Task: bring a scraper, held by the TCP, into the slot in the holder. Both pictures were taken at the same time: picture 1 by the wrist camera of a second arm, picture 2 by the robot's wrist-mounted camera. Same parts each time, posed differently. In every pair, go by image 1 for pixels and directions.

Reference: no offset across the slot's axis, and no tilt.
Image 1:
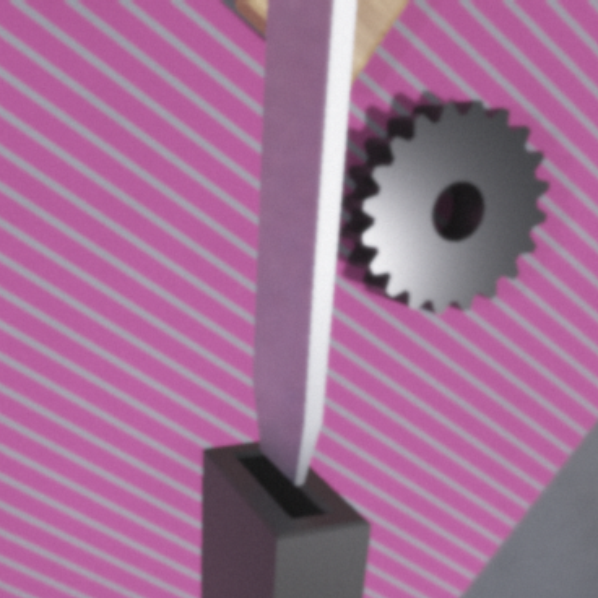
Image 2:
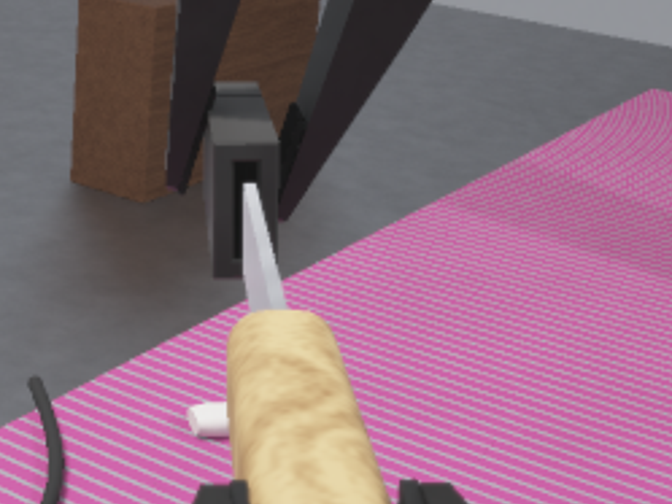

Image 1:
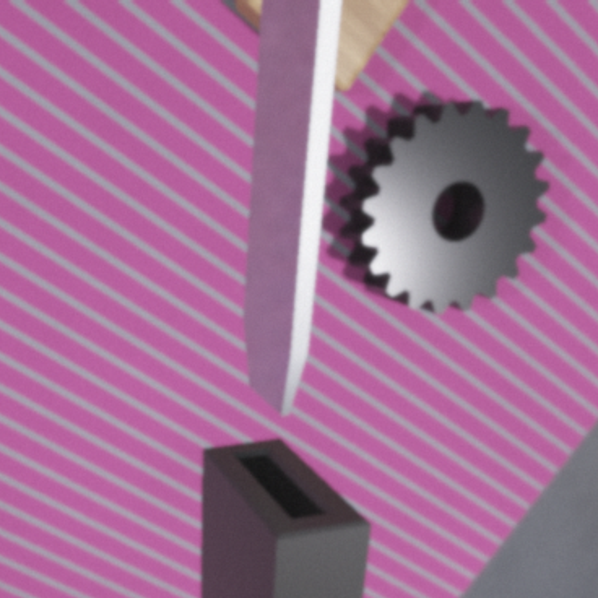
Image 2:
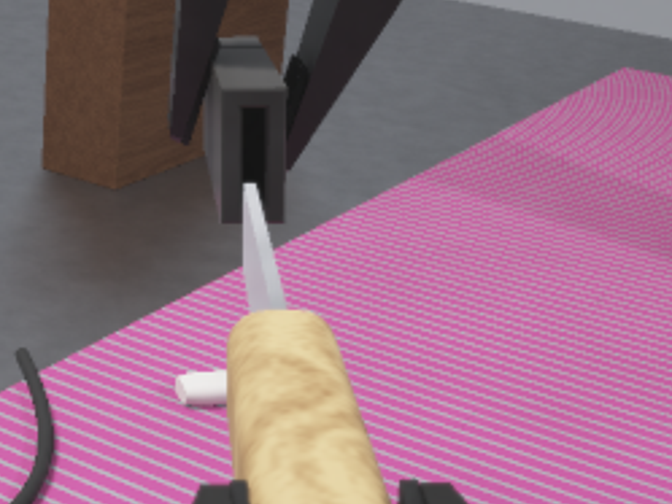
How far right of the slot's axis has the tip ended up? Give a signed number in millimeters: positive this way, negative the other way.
-1.8

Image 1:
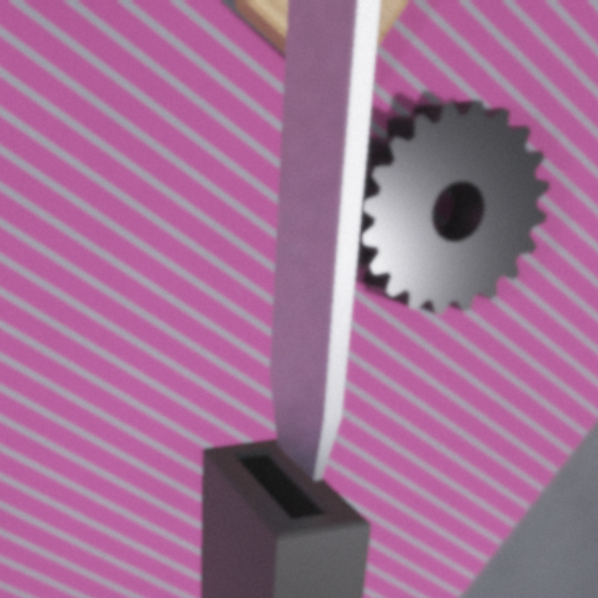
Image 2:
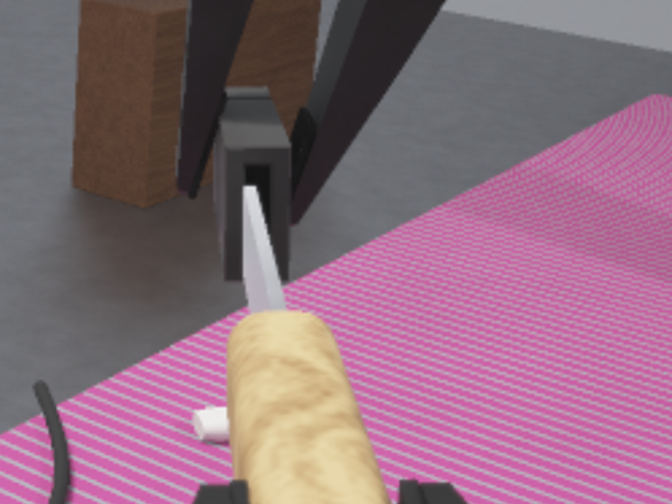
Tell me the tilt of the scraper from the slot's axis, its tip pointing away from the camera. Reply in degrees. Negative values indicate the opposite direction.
0
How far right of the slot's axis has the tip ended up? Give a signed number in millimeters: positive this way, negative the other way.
1.9
